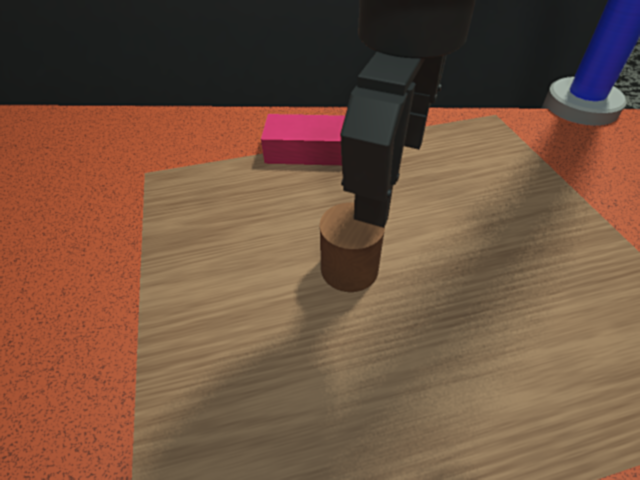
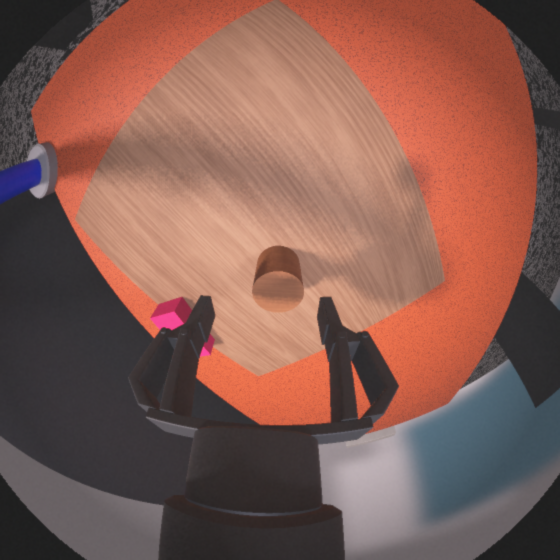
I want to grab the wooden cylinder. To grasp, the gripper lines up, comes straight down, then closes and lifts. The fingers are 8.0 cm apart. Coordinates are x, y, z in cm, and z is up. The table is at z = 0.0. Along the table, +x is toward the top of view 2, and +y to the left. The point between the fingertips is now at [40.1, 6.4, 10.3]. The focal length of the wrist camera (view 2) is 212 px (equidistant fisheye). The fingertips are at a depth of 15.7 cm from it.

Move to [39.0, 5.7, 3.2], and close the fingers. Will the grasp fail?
No.
